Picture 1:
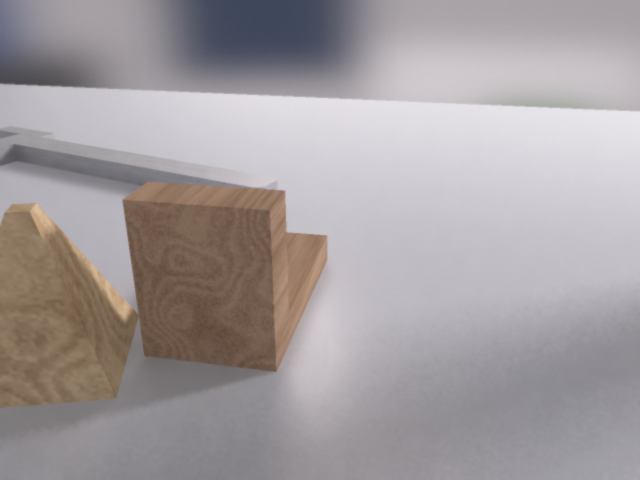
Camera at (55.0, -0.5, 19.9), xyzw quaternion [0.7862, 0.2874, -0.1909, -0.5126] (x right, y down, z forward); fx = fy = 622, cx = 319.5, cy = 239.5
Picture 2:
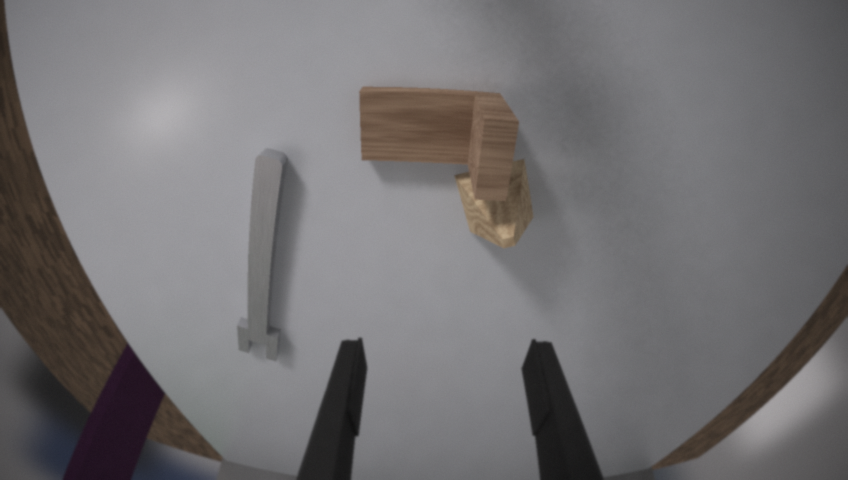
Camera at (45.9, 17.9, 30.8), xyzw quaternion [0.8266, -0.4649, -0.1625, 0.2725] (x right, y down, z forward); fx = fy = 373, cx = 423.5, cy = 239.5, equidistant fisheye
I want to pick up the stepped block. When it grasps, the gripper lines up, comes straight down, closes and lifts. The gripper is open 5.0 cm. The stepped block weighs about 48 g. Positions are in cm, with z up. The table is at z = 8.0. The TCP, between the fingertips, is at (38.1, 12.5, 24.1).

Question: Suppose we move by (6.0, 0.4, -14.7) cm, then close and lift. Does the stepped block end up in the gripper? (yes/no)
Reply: no

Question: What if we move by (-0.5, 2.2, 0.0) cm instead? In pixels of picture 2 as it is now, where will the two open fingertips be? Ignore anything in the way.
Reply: (292, 334) and (458, 341)

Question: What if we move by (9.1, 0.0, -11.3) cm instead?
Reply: (490, 33) and (590, 45)

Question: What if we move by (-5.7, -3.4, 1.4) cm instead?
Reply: (381, 465) and (497, 465)

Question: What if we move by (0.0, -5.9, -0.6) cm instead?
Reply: (510, 385) and (623, 375)
